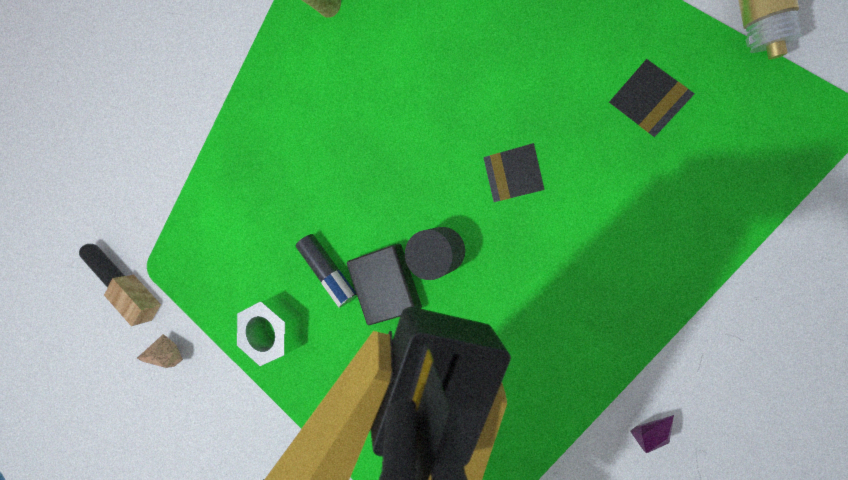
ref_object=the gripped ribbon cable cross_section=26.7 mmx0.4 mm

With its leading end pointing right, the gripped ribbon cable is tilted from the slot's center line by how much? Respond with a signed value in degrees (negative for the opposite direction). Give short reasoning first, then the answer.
Leading end at [412, 388]
20 mm back along its center line: [424, 439]
If it were straight, that would be at [426, 441]
The difference has a component of 1.3 px left
At about 4.65 px/mm, that's 1.3 / 4.65 = 0.3 mm
Its back end leans asin(0.3 / 20) = 1° that way, so its leading end points right
Final answer: 1
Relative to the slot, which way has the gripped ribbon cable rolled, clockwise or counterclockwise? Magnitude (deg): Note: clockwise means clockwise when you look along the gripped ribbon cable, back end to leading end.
Counterclockwise, 2°
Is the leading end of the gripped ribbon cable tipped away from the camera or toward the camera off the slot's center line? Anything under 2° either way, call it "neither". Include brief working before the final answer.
Leading end at [412, 388]
20 mm back along its center line: [424, 439]
If it were straight, that would be at [426, 441]
The difference has a component of 3.2 px toward the camera
At about 3.75 px/mm, that's 3.2 / 3.75 = 0.9 mm
Its back end leans asin(0.9 / 20) = 3° that way, so its leading end points away from the camera
Final answer: Away
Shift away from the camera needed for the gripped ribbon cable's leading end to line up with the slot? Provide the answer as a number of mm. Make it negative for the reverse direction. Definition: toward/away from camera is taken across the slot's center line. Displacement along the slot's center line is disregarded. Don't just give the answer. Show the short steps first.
Leading end at [412, 388], slot at [439, 400]
Gap along the axis ≈ 2.3 mm
Pushed straight in, it lands at [410, 383]
Its miss has a component of 25.3 px toward the camera
Scale that way ≈ 3.21 px/mm
Offset = 25.3 / 3.21 = 7.9 mm
Final answer: 7.9
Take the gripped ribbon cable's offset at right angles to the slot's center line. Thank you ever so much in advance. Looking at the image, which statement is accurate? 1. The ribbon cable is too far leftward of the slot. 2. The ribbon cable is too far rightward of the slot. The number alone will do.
1
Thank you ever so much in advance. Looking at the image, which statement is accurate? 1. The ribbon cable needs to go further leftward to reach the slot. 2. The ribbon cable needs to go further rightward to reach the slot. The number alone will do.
2
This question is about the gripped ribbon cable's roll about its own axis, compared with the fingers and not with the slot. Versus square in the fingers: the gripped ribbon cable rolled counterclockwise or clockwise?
Clockwise
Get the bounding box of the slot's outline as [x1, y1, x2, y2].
[421, 354, 458, 443]
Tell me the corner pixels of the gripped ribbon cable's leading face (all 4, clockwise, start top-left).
[424, 344], [426, 344], [400, 431], [398, 430]
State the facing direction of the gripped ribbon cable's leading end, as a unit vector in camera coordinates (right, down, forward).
[-0.15, -0.26, 0.95]
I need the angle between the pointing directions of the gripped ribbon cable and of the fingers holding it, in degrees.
17°
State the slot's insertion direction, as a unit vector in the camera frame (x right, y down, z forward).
[-0.18, -0.30, 0.94]
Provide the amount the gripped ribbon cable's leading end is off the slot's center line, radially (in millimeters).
9.9 mm
